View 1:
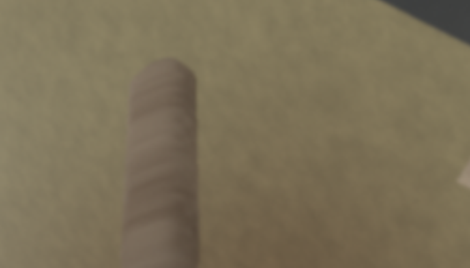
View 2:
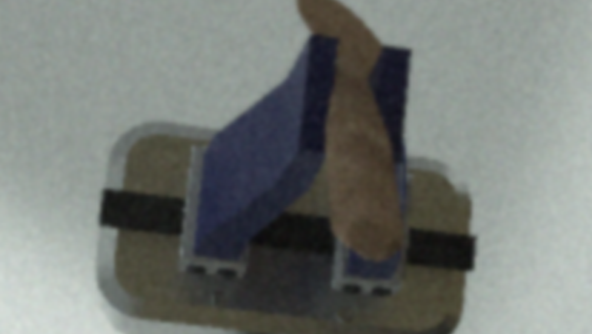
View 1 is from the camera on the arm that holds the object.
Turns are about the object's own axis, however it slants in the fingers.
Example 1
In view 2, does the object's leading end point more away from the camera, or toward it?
Toward

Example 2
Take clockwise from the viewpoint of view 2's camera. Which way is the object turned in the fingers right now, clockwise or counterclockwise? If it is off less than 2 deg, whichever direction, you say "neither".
Clockwise
